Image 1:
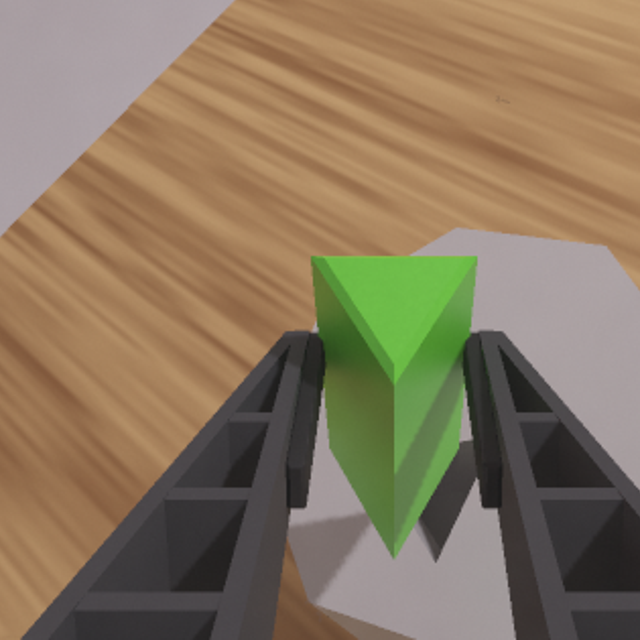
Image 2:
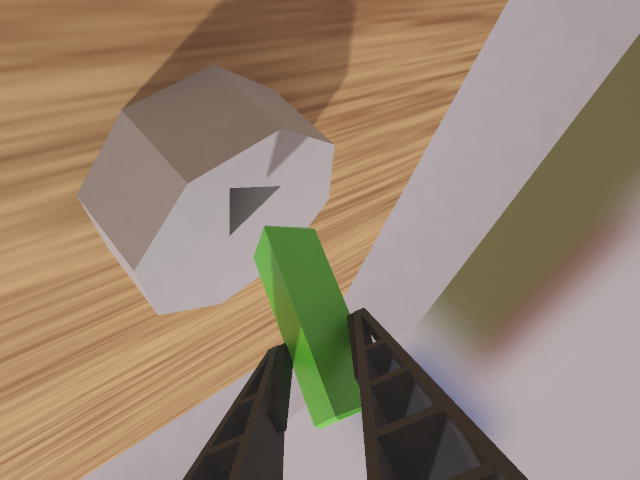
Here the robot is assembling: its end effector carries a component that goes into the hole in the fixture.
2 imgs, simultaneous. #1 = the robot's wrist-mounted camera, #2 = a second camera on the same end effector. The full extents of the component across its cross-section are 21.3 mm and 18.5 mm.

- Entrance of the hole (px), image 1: (433, 483)
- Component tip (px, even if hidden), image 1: (394, 486)
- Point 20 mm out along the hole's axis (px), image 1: (394, 437)
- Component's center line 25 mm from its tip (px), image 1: (394, 412)
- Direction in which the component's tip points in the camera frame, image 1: [0.00, 0.67, 0.74]
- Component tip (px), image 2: (276, 235)
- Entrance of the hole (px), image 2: (247, 204)
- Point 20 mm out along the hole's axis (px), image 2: (285, 244)
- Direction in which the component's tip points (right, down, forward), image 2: [-0.36, -0.87, 0.33]
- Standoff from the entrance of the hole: 19.3 mm
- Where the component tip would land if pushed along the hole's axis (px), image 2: (238, 194)
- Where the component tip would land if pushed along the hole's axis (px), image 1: (433, 529)
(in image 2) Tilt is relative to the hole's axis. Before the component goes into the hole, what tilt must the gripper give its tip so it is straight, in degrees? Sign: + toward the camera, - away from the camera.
-2°
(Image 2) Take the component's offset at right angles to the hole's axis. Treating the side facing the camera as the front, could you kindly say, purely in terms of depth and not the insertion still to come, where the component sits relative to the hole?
In front of it
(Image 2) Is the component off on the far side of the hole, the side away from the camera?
No
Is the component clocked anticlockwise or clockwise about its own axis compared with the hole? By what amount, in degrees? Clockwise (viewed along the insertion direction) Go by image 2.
0 deg
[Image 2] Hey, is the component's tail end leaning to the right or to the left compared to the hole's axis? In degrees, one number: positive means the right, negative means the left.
-21
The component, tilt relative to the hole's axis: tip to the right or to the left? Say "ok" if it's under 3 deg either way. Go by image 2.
Right
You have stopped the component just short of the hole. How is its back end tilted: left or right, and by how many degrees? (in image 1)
Right, 21°
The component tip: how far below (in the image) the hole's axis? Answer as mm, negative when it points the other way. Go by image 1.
8.3
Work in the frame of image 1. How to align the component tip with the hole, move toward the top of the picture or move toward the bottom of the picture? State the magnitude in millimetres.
8.3 mm up
